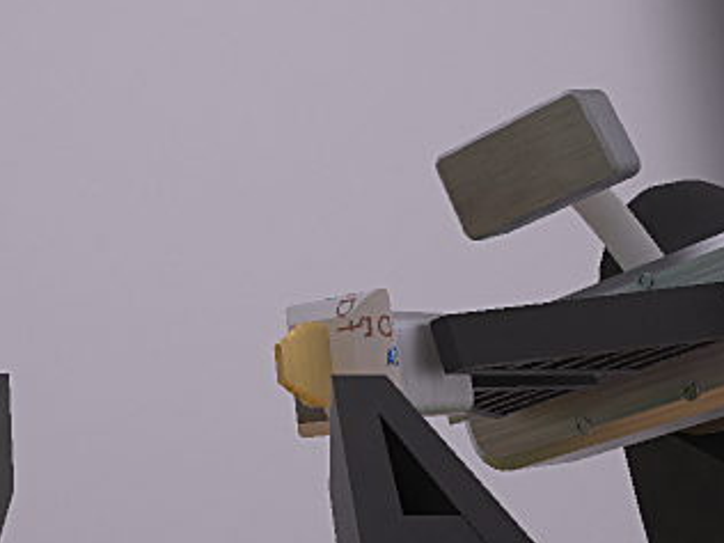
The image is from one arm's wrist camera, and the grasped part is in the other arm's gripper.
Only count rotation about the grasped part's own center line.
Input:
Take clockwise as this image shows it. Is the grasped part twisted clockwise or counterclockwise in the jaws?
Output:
Clockwise

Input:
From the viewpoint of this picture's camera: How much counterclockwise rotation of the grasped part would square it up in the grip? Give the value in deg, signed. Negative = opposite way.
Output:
10.6

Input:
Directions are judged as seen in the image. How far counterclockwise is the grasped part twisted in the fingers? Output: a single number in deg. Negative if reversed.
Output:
-10.6
